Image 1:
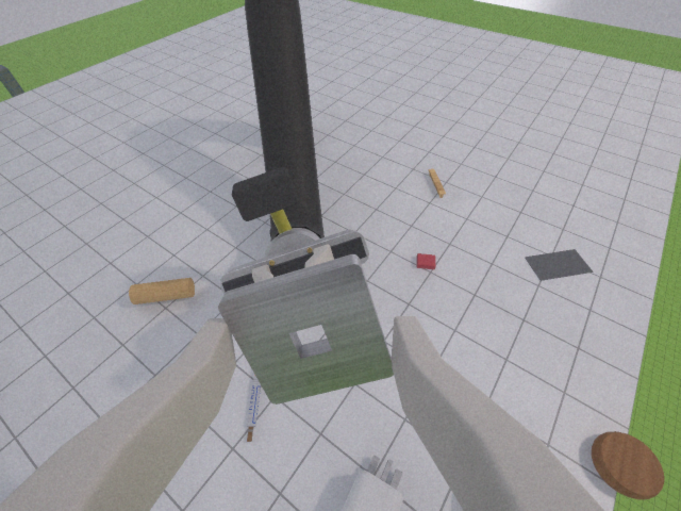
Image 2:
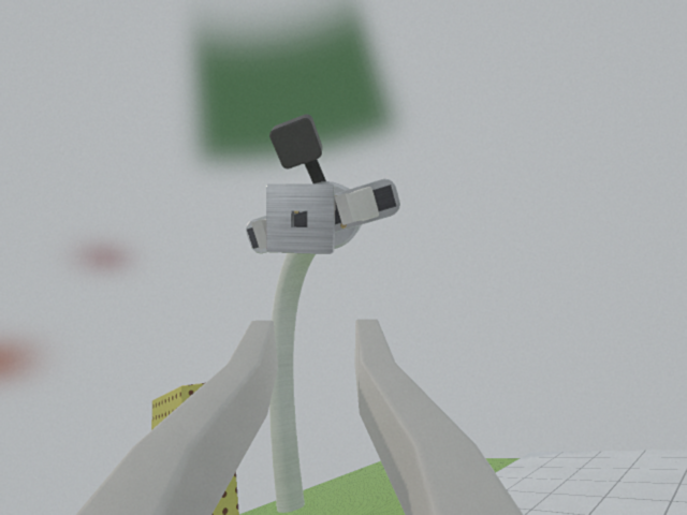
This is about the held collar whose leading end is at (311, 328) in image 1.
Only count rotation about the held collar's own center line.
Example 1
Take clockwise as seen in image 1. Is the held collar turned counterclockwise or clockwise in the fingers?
Counterclockwise
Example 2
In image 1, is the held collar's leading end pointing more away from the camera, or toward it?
Away
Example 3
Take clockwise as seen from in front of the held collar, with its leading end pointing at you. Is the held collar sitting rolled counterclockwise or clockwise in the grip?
Clockwise
